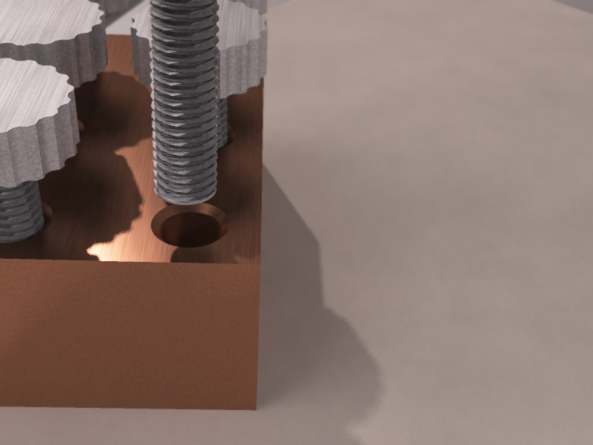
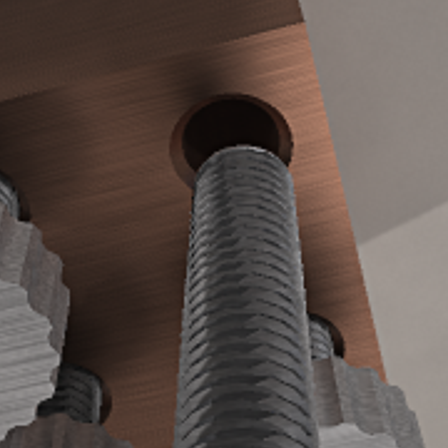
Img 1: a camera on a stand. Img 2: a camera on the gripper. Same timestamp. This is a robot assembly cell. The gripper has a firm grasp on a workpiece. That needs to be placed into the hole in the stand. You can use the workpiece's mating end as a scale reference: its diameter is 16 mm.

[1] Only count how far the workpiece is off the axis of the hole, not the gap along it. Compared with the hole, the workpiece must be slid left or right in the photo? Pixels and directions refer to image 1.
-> Right

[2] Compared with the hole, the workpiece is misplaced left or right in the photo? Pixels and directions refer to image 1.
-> Left

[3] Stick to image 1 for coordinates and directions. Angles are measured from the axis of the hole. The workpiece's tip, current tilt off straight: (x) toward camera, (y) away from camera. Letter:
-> x

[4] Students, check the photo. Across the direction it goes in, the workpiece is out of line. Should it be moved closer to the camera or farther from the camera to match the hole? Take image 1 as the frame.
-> Farther

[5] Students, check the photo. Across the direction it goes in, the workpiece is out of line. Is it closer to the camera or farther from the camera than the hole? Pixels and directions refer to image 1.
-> Closer

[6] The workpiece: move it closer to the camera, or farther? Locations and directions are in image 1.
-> Farther
